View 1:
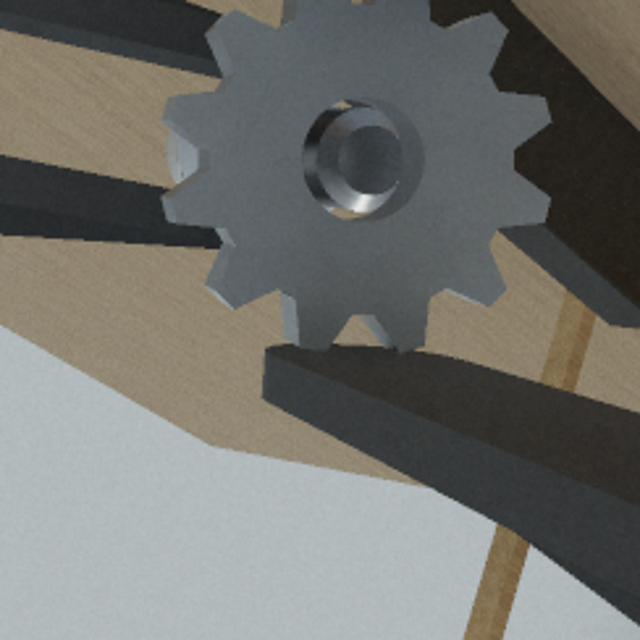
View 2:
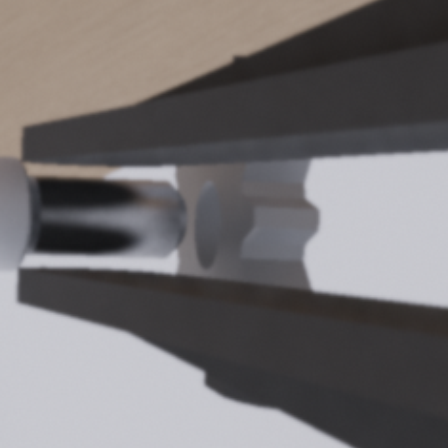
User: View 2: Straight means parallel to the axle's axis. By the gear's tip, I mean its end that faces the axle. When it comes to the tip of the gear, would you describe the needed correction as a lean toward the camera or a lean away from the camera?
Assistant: Toward
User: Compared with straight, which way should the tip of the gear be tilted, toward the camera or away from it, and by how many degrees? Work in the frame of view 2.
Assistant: Toward the camera, 7.9°
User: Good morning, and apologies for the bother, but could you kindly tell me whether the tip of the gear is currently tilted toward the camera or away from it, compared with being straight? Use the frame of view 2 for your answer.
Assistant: Away
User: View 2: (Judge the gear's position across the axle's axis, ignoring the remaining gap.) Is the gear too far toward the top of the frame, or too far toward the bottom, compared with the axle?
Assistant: Too far toward the bottom
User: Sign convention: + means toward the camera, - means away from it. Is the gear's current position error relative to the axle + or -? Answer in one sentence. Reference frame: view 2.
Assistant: The error is +.
